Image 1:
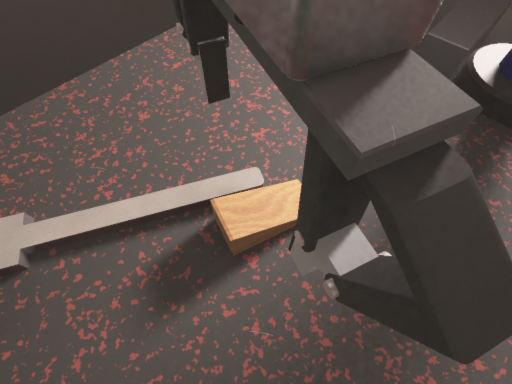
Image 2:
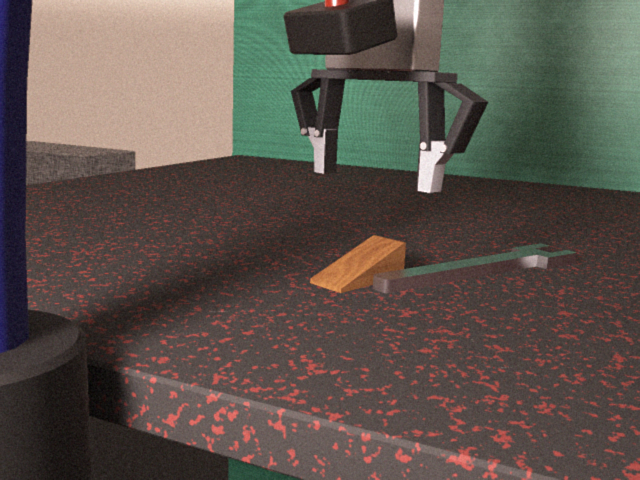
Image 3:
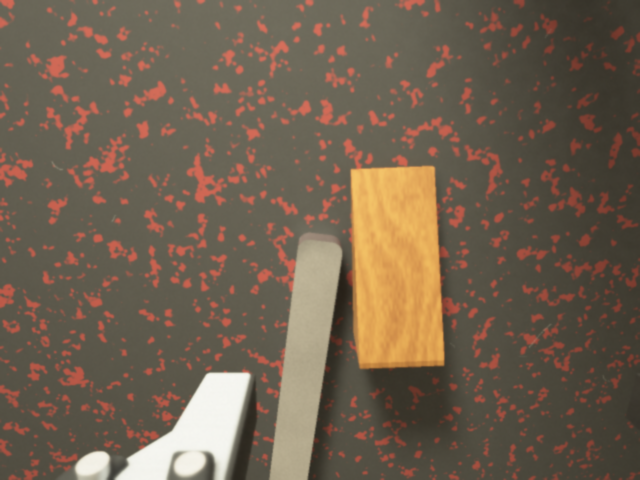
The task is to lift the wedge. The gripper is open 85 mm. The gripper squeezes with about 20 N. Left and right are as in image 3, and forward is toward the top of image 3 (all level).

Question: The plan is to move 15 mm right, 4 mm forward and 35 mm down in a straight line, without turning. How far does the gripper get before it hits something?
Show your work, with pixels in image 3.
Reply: Path of the gripper's tip: (444, 395) to (459, 309)
Height above the table: 68 mm to 32 mm
Nothing is in the way.
Answer: All the way
